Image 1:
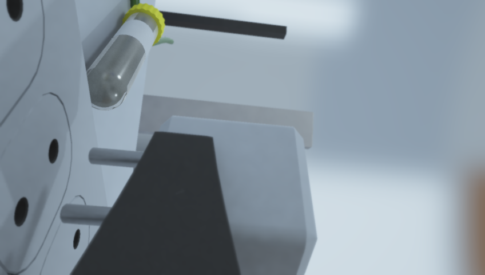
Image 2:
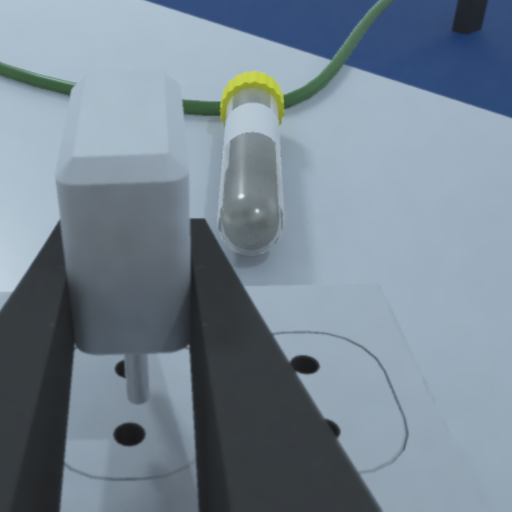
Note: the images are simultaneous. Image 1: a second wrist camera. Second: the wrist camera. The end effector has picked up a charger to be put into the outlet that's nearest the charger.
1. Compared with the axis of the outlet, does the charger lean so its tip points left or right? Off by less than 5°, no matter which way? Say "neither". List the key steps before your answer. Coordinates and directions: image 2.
Tip at (138, 363)
50 mm back along its center line: (124, 137)
If it were straight, that would be at (133, 134)
The difference has a component of 8.8 px left
At about 6.07 px/mm, that's 8.8 / 6.07 = 1.4 mm
Its tail end leans asin(1.4 / 50) = 2° that way, so its tip points right
=> neither

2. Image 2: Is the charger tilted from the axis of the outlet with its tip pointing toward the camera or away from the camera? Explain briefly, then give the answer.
If it were straight, the charger would be seen about 49° from end-on
It's seen about 47° from end-on
Its tail end leans 49 - 47 = 2° toward the camera, so its tip points away from the camera
=> away

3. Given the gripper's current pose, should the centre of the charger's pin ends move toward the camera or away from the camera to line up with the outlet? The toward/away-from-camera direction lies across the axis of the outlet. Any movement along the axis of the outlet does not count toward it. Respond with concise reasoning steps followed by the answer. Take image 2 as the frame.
Image 2: tip at (138, 363), outlet at (129, 399)
Image 1: tip at (77, 182), outlet at (38, 179)
Let g be the gap along the axis, d the offset away from image 2's camera, and s the offset to the right in image 2
s ≈ 2.1 mm
In image 2 it looks 7.0 mm out along the axis: 0.72 g + 0.69 d - 0.01 s = 7.0
In image 1 it looks 0.0 mm across the axis (down is positive): -0.76 d + 0.64 s = 0.0
Solving: g = 8.1 mm, d = 1.8 mm
=> toward

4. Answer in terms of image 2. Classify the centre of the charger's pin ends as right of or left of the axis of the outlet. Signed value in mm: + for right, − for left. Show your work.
Tip at (138, 363), outlet at (129, 399)
Gap along the axis ≈ 7.9 mm
Pushed straight in, it lands at (139, 393)
Its miss has a component of 10.4 px right
Scale that way ≈ 4.87 px/mm
Offset = 10.4 / 4.87 = 2.1 mm
=> 2.1
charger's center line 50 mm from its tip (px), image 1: (283, 199)
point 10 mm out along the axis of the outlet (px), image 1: (83, 182)
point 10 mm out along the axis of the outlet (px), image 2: (128, 362)
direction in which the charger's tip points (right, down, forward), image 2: [0.04, 0.82, 0.56]
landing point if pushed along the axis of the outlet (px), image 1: (43, 179)
